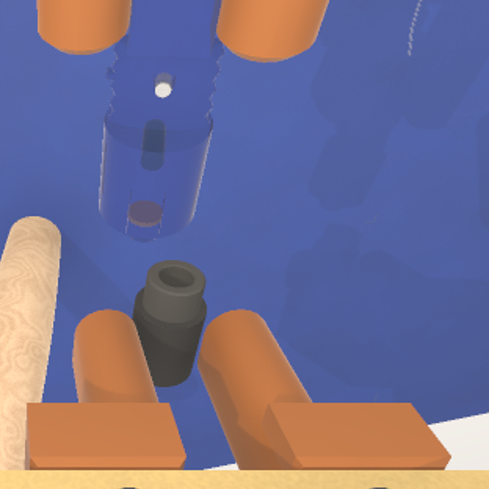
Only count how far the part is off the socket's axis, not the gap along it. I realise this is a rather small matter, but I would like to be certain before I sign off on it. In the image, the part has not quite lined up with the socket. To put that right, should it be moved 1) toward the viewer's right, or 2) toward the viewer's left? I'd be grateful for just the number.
1
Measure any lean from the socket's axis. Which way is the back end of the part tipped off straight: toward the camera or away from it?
The back end is tipped toward the camera.
